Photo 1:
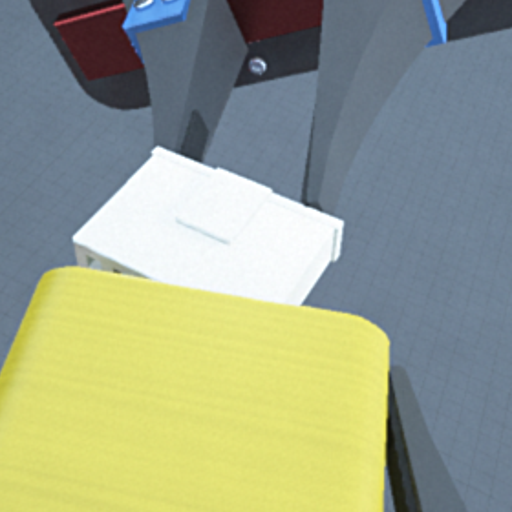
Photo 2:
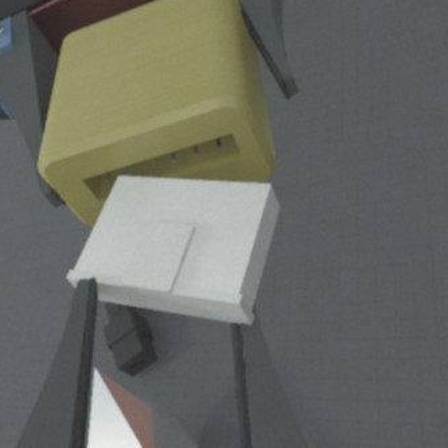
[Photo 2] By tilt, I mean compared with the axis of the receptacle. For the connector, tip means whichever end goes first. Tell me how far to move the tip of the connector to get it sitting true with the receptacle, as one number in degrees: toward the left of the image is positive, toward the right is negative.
19.4°
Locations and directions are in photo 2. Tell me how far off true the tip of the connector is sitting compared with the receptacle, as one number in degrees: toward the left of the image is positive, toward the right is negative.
-19.4°
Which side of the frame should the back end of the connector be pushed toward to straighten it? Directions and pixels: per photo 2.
Right
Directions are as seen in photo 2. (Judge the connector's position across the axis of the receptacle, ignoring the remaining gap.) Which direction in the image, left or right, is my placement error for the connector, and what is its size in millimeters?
Right, 8.2 mm
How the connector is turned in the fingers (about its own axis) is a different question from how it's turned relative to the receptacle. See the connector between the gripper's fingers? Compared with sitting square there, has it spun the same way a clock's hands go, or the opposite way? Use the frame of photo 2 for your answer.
It has spun the opposite way to a clock's hands, by 22.7°.
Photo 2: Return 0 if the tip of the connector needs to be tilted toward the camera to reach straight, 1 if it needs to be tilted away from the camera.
1
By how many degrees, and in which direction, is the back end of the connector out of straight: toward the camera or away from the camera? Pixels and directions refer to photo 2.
8.2°, away from the camera
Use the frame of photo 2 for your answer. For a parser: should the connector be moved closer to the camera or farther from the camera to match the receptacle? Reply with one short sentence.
It should be moved farther from the camera.
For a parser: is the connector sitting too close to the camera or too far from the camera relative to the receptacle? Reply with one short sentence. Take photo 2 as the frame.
It is too close to the camera.
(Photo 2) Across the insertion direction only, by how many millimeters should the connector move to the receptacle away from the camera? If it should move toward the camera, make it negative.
+1.2 mm
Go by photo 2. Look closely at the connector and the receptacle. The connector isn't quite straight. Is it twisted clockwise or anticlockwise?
clockwise
